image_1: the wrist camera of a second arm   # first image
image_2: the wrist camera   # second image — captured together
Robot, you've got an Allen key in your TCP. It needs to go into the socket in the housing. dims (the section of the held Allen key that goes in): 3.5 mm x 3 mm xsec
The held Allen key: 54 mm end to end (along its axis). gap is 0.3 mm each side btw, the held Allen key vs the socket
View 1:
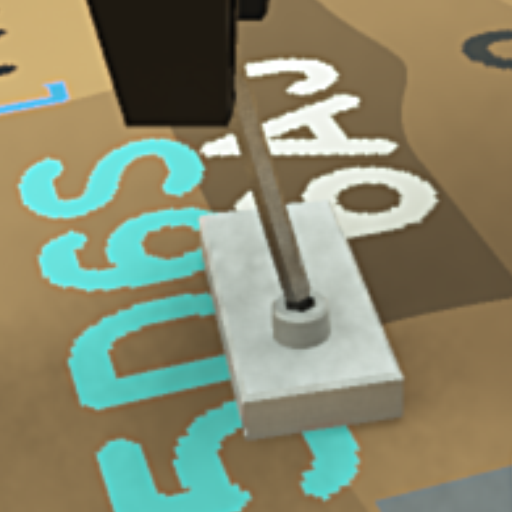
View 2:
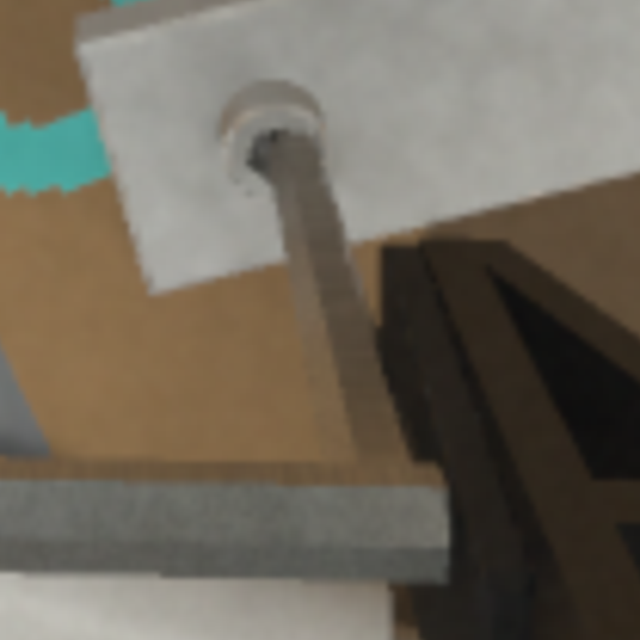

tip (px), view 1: (298, 295)
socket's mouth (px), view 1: (300, 303)
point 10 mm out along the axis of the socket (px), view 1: (296, 229)
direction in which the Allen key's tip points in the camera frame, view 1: [0.15, 0.76, 0.63]
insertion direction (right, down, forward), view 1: [-0.05, 0.80, 0.60]
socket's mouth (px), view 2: (277, 155)
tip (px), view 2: (293, 154)
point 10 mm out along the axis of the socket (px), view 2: (291, 229)
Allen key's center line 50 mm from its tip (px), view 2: (379, 492)
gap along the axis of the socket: 0.4 mm
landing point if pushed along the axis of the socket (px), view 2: (293, 151)
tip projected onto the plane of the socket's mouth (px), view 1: (298, 298)
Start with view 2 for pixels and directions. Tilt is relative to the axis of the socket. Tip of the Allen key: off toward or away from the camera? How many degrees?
Away, 12°
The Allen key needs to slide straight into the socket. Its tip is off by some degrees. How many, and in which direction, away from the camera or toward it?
12 degrees, away from the camera.
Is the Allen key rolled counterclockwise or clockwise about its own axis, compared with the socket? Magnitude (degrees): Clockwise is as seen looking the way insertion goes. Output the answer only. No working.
clockwise, 15°
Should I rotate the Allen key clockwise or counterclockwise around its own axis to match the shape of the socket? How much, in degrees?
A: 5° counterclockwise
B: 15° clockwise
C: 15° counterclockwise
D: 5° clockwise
C
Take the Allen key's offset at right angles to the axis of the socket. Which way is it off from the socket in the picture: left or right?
Right
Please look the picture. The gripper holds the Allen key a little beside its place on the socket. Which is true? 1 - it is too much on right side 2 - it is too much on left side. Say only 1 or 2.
1
